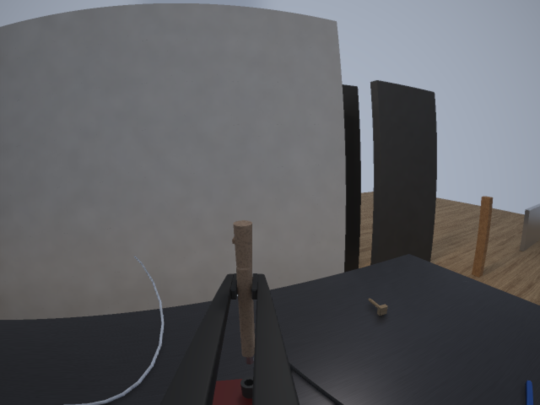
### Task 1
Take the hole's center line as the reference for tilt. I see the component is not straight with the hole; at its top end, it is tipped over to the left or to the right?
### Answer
It is tipped to the right.
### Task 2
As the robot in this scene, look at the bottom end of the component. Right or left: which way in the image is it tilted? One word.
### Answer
left
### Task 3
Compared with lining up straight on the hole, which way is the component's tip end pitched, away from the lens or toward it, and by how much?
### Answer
Away from the lens, 4°
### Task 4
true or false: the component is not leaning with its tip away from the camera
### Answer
false
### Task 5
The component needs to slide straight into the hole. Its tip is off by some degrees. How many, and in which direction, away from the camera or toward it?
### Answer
4 degrees, away from the camera.
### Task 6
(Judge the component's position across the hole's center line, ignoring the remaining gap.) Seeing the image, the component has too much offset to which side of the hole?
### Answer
The right
